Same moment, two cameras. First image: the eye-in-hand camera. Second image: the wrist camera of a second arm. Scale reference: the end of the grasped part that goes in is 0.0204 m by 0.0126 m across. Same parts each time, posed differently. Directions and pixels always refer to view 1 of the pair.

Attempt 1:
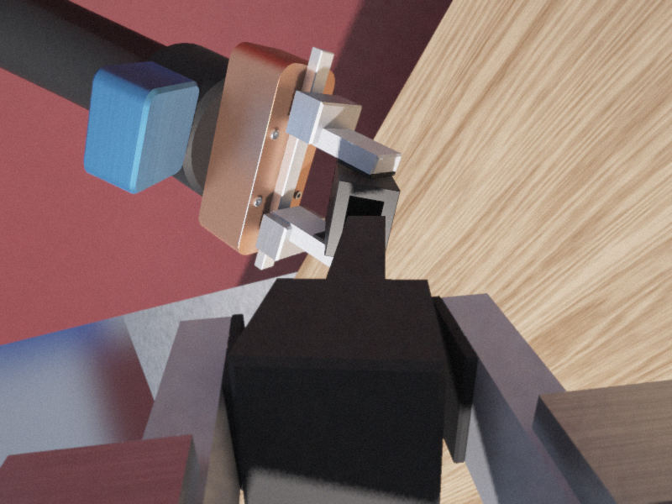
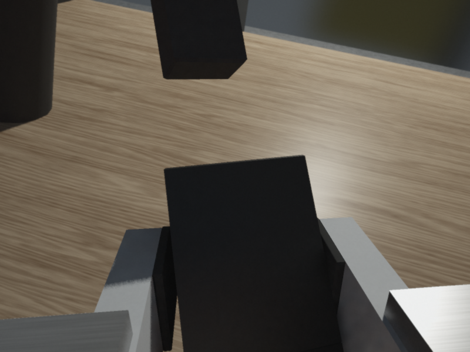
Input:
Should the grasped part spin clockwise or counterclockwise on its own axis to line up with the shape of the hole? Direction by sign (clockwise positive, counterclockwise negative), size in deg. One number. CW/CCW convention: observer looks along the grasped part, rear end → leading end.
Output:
12
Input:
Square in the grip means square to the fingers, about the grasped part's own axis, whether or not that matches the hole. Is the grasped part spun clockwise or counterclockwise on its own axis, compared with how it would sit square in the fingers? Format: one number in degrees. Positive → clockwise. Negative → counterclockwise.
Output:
1
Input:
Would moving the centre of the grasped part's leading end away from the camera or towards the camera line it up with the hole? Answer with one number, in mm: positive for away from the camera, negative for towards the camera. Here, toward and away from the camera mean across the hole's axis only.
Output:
2

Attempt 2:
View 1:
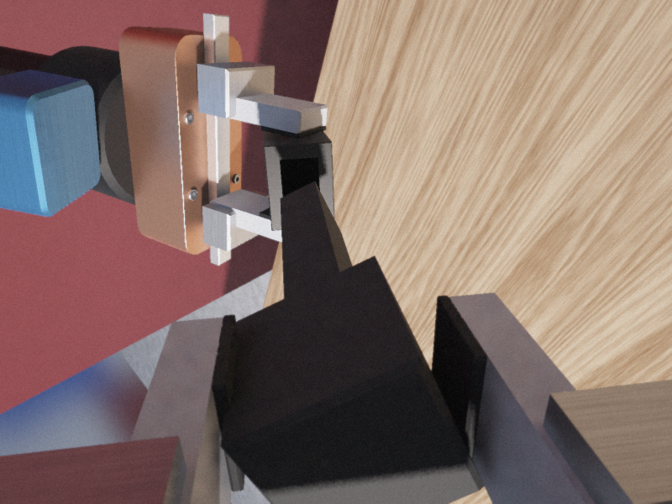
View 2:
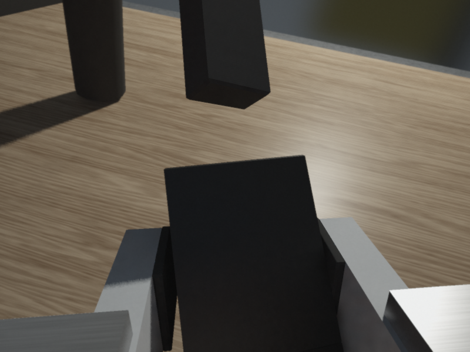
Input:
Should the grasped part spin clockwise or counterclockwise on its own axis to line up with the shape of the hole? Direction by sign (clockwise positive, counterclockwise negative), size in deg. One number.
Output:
24
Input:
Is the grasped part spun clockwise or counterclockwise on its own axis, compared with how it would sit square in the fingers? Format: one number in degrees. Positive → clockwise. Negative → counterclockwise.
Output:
-24
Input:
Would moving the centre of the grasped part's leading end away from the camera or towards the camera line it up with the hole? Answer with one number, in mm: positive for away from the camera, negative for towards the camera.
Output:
-4

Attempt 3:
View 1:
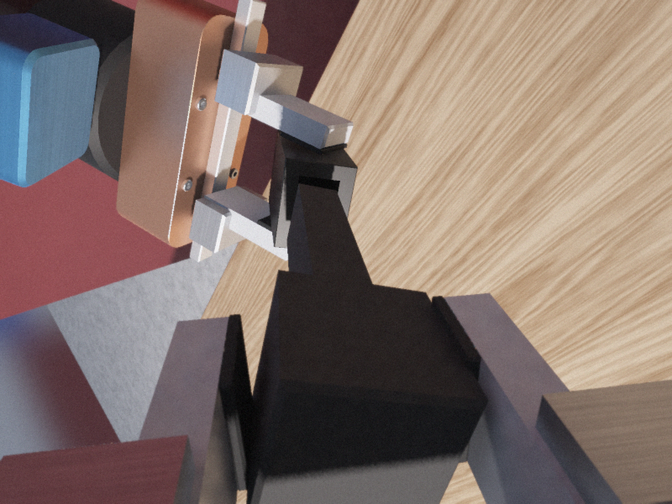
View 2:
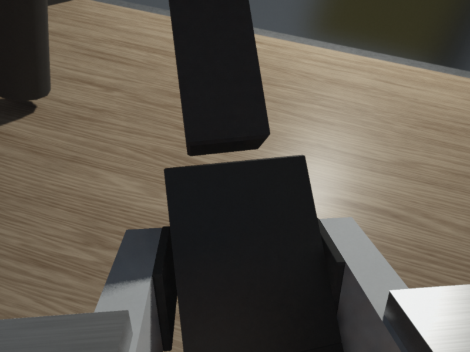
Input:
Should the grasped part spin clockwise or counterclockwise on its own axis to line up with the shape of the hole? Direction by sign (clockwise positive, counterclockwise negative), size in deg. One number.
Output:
-3
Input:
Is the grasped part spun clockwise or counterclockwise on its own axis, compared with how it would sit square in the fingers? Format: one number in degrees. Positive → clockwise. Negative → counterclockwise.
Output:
15
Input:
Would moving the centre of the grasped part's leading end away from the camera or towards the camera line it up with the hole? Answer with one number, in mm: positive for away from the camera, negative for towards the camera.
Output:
1

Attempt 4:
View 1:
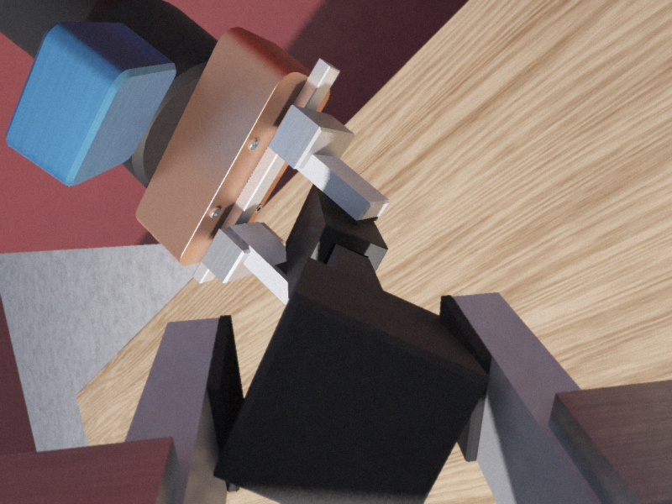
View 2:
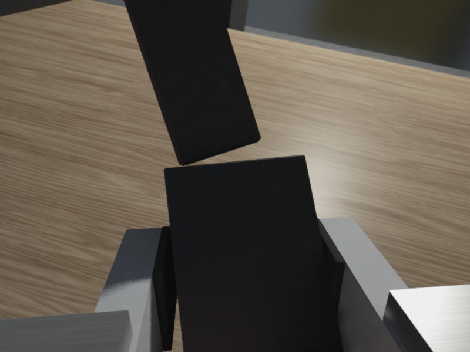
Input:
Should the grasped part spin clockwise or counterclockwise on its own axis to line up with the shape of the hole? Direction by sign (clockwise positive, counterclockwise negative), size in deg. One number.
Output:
0
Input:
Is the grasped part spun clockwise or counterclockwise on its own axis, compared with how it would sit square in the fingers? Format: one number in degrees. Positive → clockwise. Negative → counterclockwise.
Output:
28
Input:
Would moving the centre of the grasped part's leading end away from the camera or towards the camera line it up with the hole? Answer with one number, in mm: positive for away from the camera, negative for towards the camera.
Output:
2
